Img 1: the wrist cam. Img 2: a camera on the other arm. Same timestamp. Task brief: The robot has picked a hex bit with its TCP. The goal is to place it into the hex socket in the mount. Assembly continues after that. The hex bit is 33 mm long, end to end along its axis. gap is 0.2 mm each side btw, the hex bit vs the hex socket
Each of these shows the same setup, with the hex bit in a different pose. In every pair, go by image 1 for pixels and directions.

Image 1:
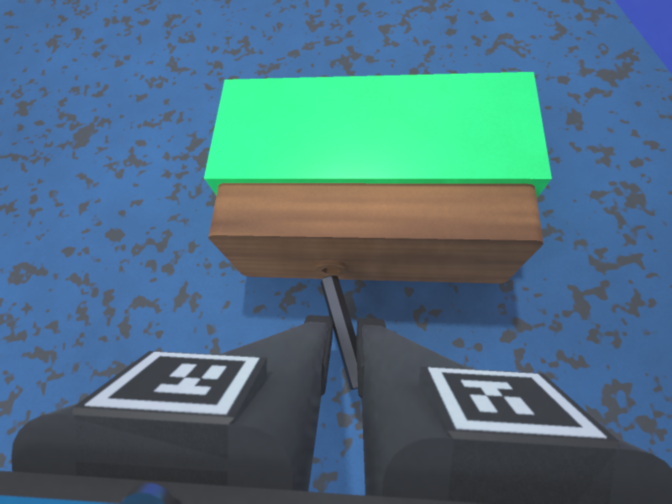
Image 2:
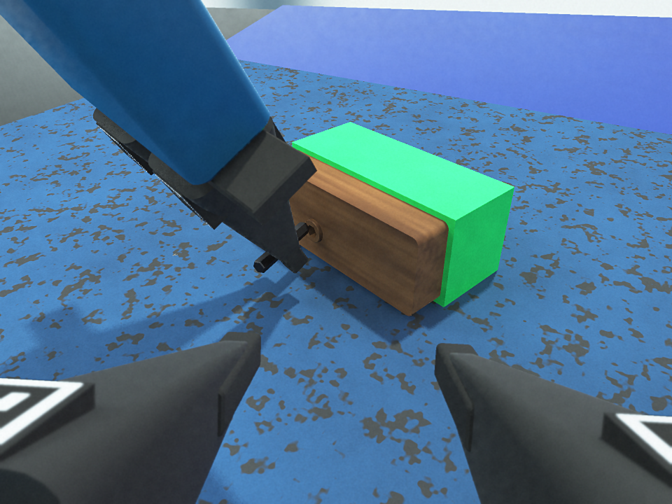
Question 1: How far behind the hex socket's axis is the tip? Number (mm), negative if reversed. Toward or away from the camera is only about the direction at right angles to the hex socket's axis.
-4.0
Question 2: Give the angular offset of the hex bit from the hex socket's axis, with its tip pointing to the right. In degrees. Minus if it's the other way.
-19
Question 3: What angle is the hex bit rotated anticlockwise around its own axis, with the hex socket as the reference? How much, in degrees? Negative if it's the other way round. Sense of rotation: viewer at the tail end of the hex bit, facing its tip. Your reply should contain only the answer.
11
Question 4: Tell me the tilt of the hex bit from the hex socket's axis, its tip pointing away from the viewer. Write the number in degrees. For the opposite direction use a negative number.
2
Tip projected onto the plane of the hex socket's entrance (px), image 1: (329, 266)
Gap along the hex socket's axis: 3.9 mm

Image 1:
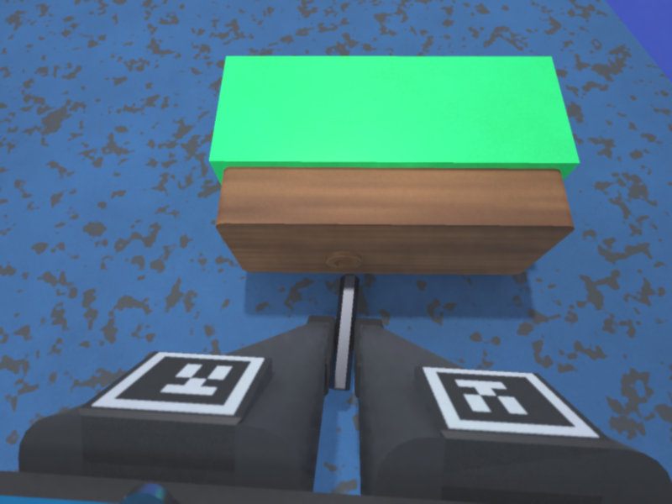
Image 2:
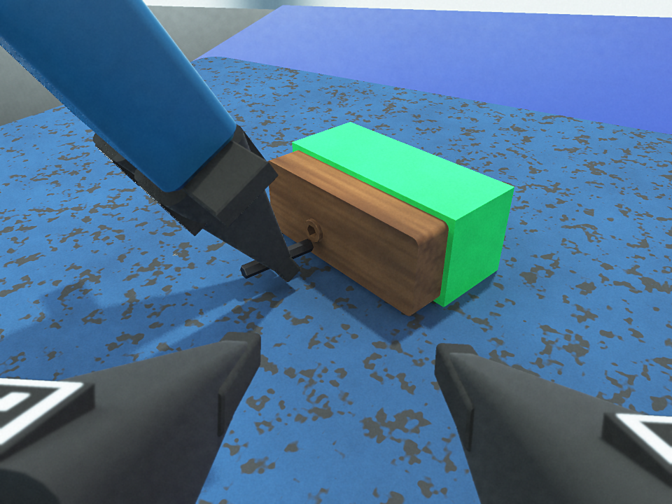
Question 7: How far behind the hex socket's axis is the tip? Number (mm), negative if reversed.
4.8
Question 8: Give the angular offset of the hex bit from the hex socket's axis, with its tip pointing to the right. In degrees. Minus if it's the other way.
5
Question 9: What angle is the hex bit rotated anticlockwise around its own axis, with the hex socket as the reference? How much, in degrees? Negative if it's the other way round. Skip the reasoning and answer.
0
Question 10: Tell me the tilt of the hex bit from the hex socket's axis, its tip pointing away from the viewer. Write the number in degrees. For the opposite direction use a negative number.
0
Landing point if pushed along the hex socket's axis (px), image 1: (350, 269)
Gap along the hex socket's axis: 2.6 mm

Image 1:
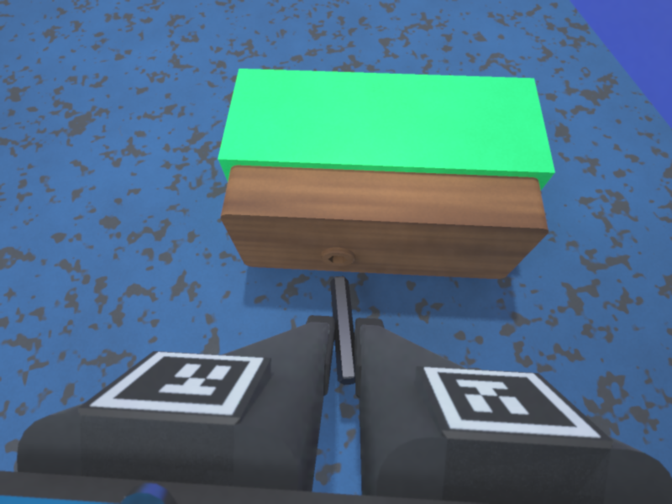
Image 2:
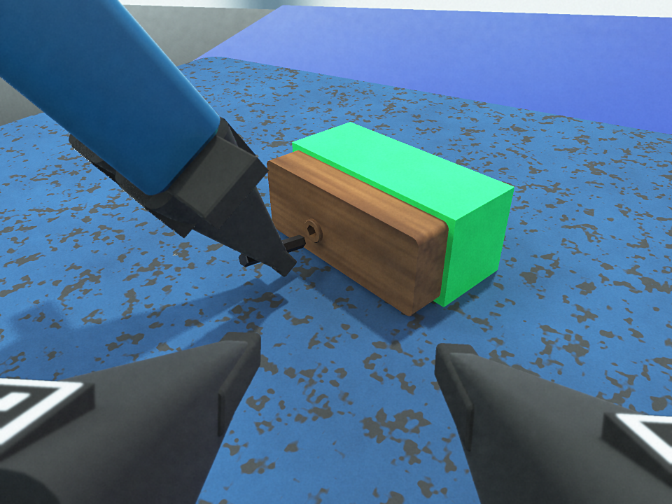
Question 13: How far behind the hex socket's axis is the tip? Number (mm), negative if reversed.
1.7
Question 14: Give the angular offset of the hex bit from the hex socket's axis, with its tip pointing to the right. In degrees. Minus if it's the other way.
-7
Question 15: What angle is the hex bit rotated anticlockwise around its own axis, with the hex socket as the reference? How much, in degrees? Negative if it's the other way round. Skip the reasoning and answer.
0
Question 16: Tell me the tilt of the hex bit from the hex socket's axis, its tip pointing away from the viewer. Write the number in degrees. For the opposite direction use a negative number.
14
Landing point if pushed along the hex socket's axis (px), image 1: (340, 261)
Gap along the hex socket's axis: 6.5 mm

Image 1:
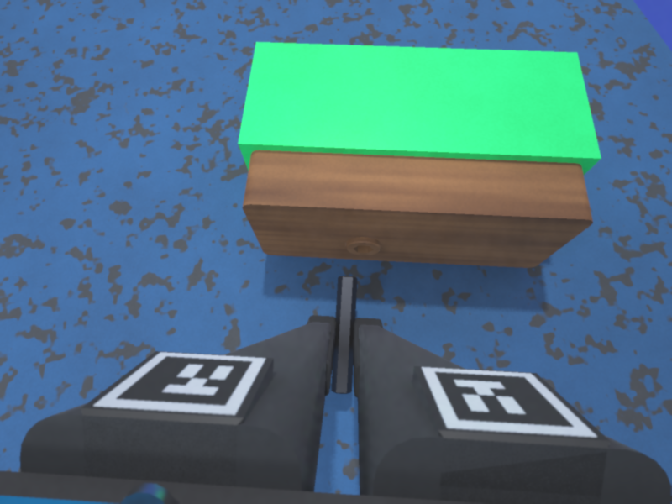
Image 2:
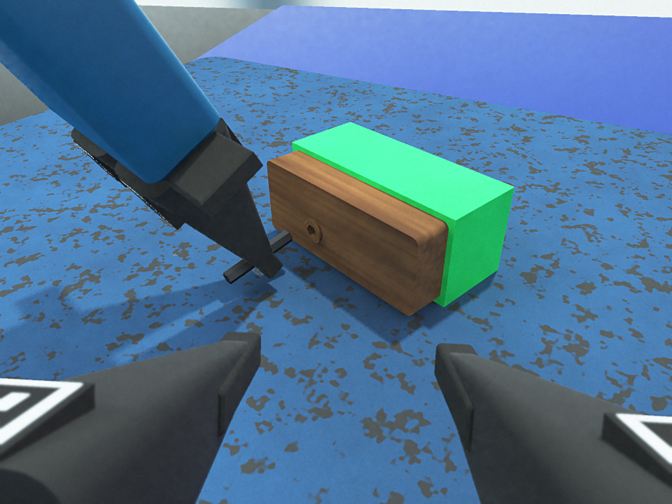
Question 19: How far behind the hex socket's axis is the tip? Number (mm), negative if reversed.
-0.2
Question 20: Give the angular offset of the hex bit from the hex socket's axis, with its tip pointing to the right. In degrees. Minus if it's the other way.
1
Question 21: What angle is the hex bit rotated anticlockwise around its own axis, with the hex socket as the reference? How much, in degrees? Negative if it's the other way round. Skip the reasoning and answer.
0
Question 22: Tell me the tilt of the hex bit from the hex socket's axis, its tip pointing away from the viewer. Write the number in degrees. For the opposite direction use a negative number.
-12
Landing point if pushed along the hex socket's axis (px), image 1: (349, 248)
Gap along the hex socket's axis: 9.3 mm

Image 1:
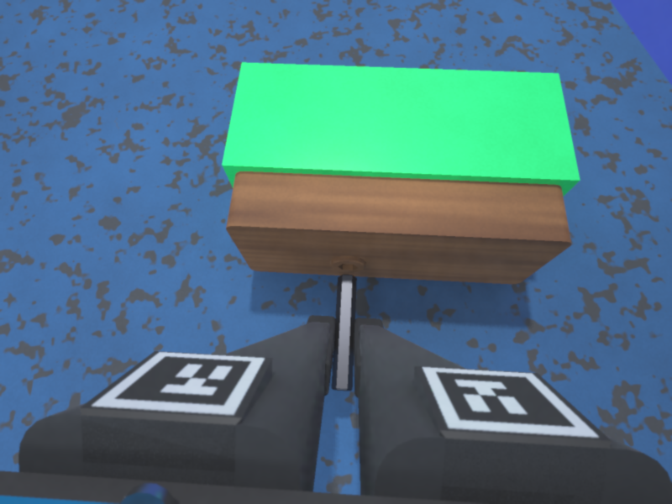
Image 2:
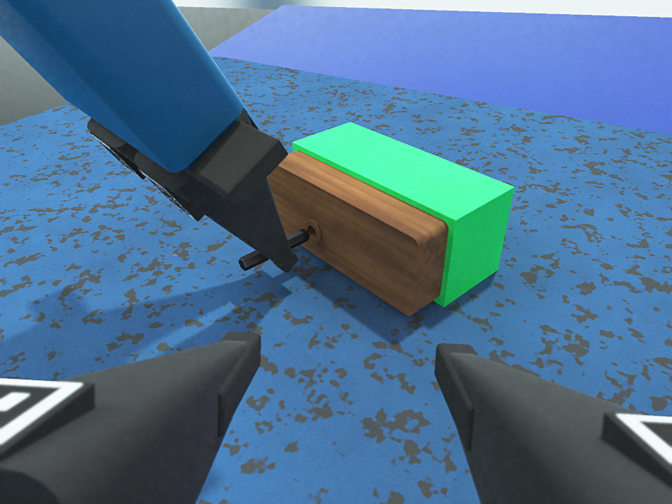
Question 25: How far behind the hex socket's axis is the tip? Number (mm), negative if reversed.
0.0
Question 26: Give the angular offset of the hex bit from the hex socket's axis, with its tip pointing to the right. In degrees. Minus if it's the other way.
0
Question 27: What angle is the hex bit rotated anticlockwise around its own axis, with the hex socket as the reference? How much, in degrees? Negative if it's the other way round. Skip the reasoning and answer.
0
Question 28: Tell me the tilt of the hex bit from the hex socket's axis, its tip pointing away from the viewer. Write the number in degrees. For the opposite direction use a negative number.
0
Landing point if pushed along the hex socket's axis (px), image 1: (347, 267)
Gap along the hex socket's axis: 3.1 mm
